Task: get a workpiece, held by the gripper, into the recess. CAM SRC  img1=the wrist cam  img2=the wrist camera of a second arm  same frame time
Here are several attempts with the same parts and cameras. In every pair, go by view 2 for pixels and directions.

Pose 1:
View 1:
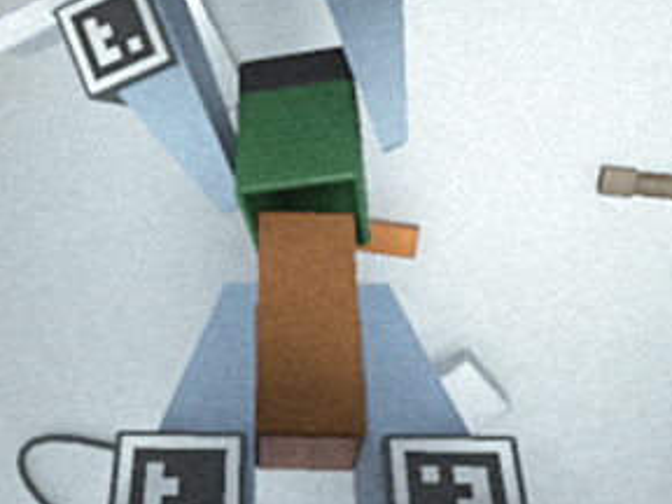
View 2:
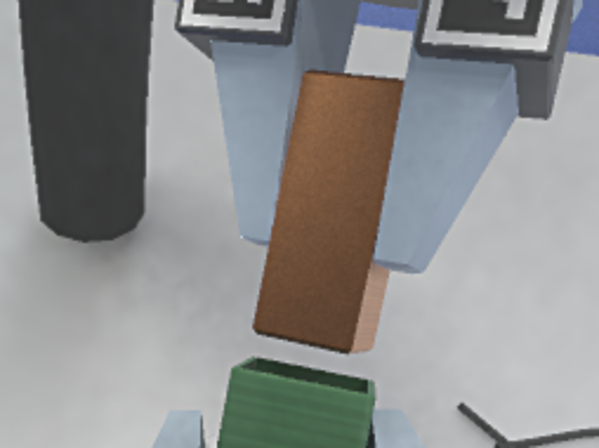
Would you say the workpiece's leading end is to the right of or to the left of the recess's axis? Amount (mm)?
0.0 mm
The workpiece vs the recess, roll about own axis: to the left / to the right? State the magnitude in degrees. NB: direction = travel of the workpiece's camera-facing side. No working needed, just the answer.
12 deg left
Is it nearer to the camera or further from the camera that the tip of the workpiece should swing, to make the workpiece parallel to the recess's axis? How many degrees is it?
0 deg
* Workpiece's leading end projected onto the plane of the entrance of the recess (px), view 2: [307, 375]

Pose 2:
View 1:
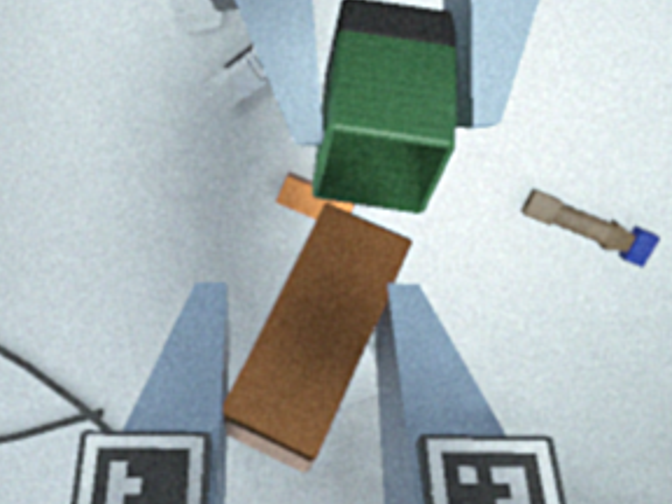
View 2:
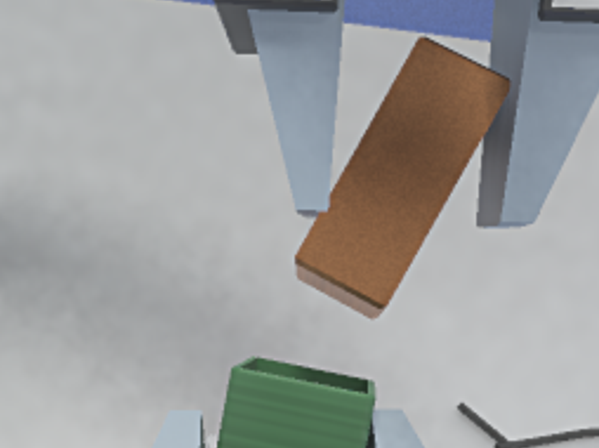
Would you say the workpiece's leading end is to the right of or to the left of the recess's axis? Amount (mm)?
1.8 mm right
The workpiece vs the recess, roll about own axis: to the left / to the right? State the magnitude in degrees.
2 deg right
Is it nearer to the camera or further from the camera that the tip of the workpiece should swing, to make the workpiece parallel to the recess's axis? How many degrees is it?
9 deg further
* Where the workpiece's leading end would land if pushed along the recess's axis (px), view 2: [319, 376]
